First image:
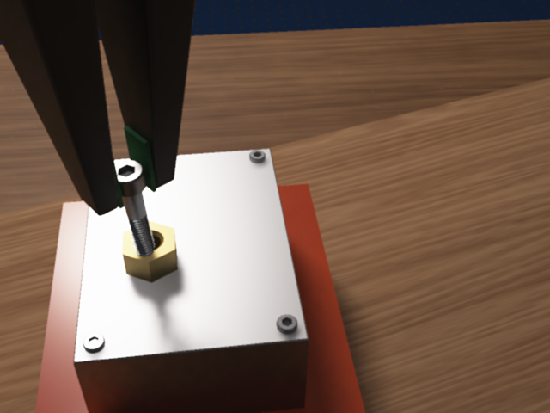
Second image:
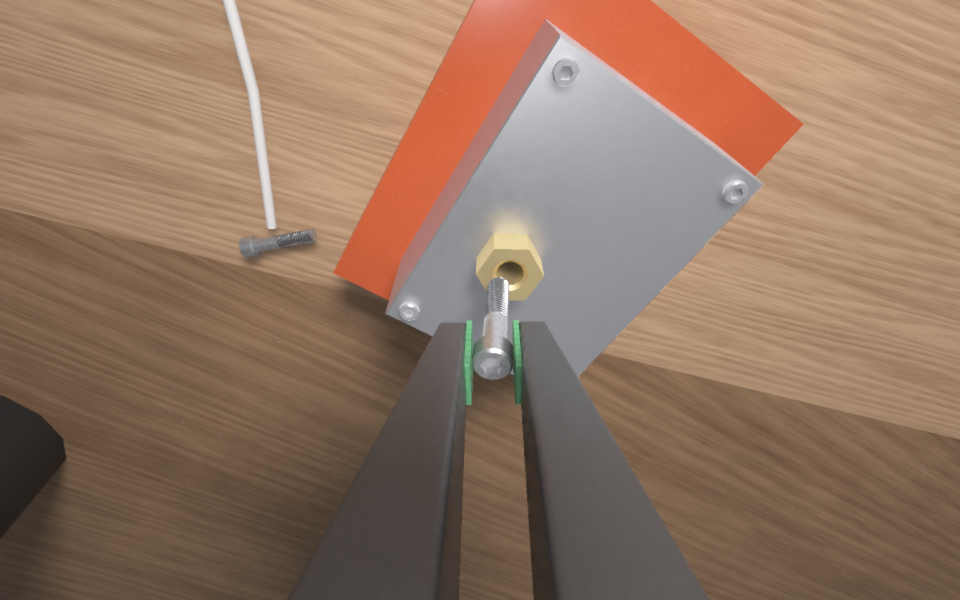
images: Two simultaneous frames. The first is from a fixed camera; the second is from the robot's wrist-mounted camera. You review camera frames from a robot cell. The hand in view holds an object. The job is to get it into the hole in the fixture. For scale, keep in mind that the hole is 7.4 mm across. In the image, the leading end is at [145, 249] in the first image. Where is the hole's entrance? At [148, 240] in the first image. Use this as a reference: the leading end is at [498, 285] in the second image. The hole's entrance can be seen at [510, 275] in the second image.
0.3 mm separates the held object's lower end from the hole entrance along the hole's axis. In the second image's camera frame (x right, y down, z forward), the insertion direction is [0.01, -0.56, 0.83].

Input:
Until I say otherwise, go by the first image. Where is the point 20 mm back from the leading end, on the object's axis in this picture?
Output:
[134, 202]
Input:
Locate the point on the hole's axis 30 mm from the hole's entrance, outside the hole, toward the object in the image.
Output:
[136, 163]
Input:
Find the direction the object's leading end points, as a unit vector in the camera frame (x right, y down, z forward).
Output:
[0.03, 0.70, 0.71]
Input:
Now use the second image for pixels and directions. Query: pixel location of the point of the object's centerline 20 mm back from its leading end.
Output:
[495, 331]
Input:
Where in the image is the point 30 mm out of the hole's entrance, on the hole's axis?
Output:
[515, 345]
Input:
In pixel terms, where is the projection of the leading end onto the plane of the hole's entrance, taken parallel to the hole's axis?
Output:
[498, 285]
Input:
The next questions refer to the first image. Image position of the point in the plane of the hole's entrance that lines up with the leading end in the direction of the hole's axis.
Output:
[145, 250]
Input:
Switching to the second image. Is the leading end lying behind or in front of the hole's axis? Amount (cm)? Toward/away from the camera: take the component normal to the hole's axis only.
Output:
behind, 0.3 cm
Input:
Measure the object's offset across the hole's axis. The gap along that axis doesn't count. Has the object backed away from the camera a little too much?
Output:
Yes
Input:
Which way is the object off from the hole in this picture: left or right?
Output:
left
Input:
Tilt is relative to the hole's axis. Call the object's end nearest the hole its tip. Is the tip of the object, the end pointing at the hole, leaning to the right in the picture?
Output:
Yes
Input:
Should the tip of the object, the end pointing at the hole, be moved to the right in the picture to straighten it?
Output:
No
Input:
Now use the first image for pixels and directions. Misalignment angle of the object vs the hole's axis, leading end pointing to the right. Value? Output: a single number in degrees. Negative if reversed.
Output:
3
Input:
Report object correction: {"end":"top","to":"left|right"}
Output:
{"end":"top","to":"right"}
